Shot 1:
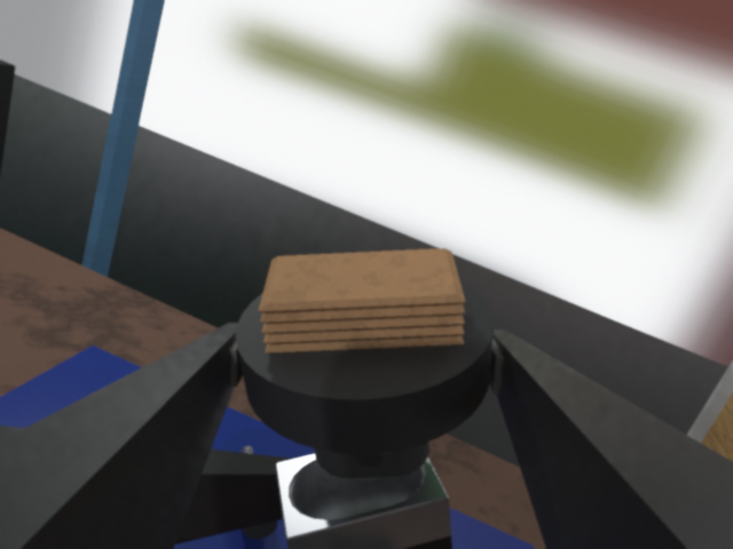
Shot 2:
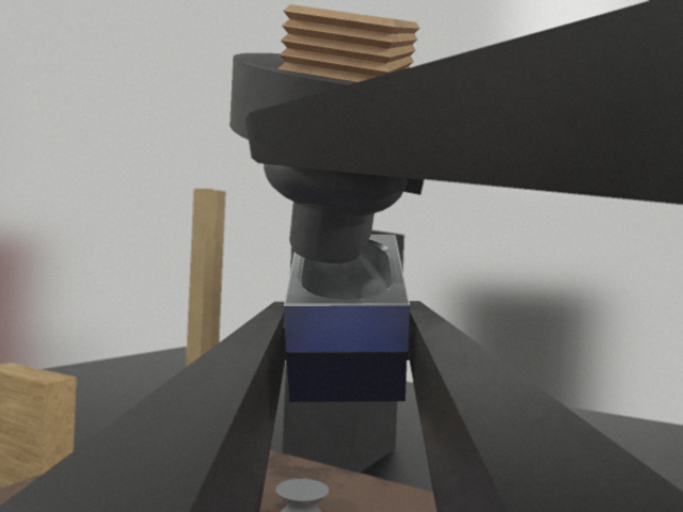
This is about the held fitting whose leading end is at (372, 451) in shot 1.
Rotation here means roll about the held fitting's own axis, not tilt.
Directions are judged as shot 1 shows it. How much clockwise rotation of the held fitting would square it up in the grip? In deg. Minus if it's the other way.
1
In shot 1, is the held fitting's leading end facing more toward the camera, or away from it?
away
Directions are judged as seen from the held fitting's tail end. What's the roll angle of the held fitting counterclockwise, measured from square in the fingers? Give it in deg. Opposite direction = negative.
1
